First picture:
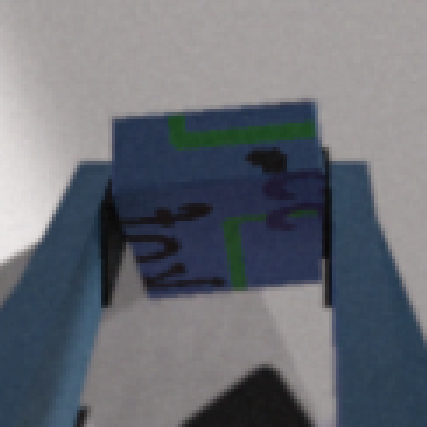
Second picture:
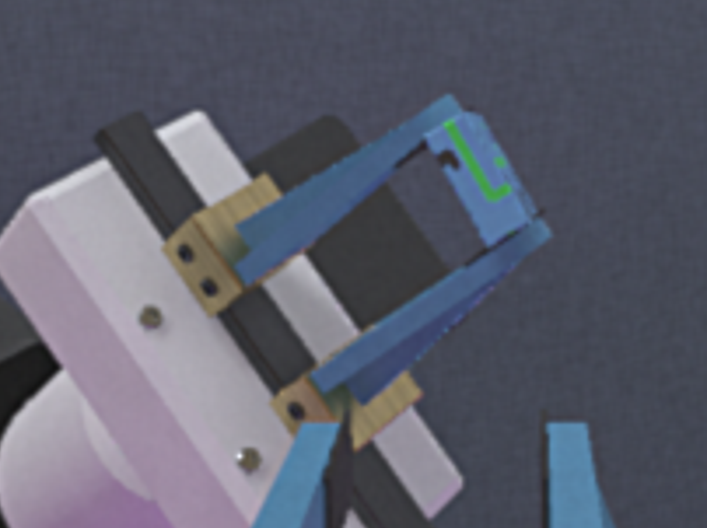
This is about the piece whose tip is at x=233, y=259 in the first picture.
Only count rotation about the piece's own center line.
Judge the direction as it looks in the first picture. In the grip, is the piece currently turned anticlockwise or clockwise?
anticlockwise
